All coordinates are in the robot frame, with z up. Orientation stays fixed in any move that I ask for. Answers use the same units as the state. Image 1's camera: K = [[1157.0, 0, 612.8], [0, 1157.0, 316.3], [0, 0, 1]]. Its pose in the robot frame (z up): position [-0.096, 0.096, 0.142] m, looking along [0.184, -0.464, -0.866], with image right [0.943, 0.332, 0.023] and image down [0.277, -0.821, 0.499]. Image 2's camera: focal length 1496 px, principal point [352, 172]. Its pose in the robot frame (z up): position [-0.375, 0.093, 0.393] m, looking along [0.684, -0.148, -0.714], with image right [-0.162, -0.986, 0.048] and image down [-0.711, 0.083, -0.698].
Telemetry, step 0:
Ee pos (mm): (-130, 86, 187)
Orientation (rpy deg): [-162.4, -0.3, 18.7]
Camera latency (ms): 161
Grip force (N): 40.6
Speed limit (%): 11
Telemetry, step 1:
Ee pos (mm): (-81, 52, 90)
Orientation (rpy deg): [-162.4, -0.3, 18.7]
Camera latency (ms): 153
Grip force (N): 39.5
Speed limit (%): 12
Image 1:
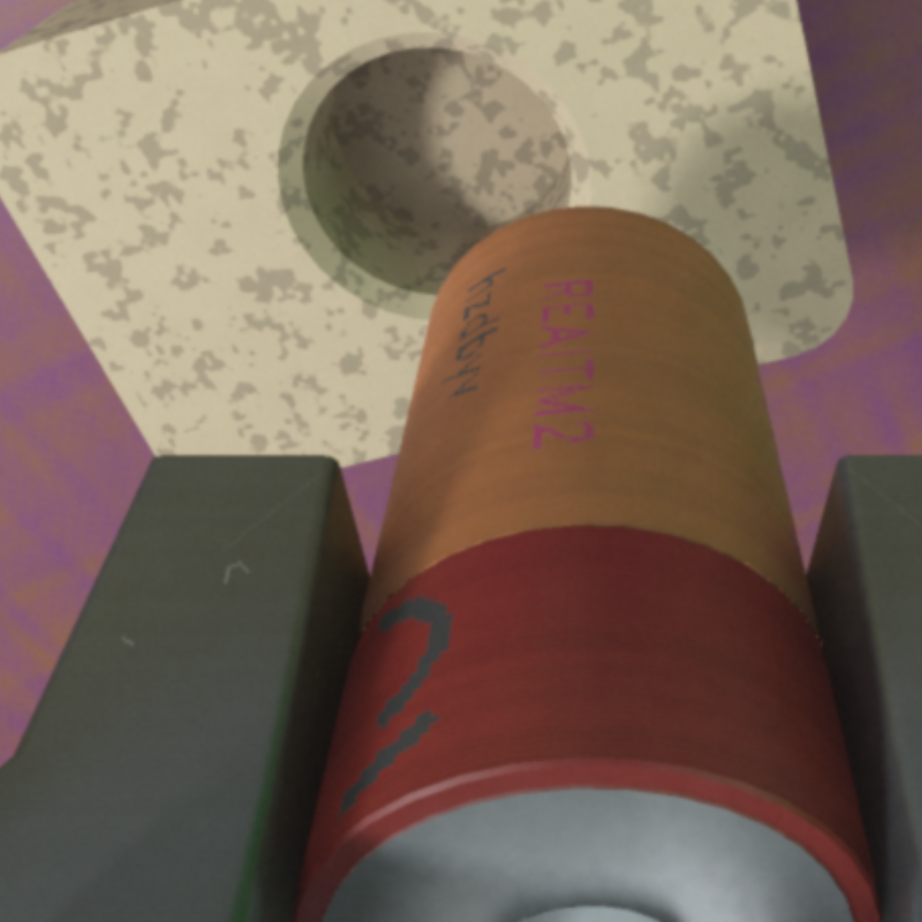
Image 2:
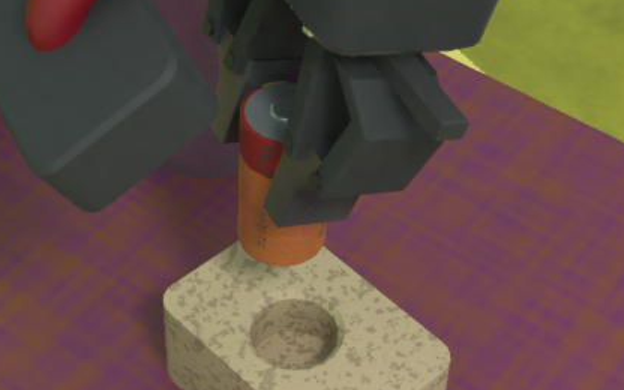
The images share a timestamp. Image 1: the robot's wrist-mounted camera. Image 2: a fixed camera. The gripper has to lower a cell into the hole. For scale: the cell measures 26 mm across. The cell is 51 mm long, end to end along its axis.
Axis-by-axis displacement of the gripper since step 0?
(49, -34, -97)
